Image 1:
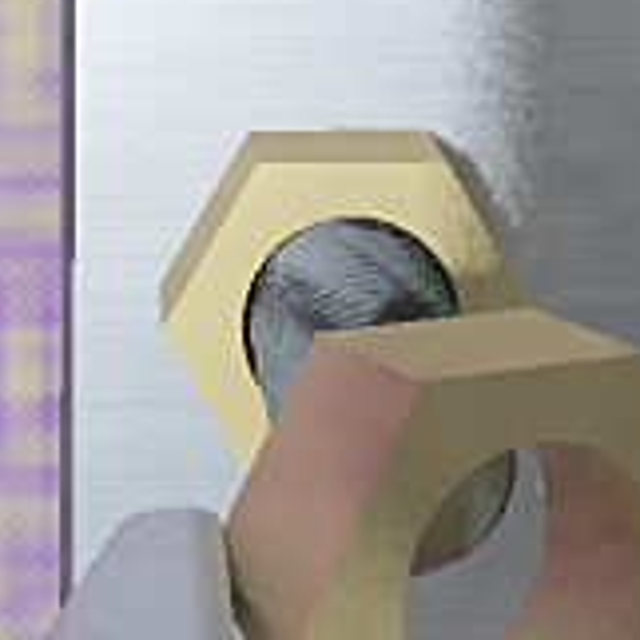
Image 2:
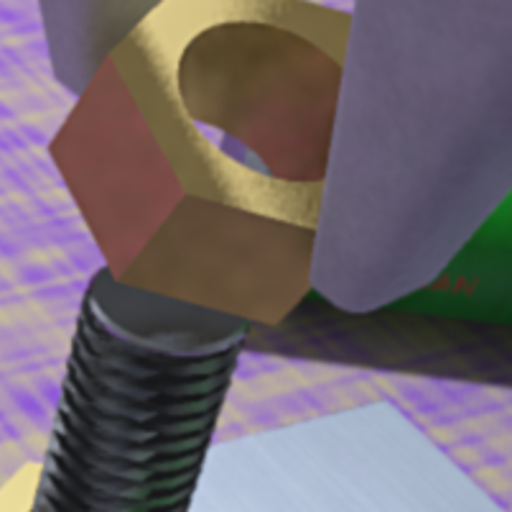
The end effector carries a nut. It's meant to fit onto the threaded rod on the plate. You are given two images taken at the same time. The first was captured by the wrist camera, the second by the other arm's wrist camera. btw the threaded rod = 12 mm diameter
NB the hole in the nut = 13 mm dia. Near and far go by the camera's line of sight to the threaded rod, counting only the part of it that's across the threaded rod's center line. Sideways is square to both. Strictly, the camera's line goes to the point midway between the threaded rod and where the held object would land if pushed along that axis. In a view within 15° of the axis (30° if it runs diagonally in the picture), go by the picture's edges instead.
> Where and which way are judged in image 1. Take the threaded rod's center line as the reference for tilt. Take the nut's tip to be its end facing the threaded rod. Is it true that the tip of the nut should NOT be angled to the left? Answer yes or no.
yes
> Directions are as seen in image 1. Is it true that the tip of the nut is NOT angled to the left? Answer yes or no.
no
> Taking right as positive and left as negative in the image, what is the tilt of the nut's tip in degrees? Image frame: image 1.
-21°
